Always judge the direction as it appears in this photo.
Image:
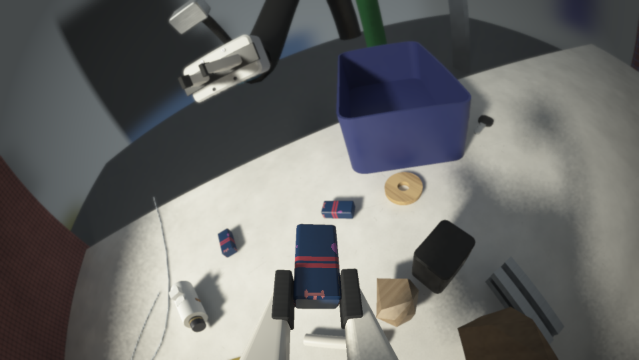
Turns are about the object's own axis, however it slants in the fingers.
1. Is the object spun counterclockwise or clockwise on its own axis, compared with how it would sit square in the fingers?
clockwise

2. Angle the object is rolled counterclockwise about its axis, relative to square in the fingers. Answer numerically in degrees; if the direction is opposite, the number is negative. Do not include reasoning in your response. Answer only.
-4
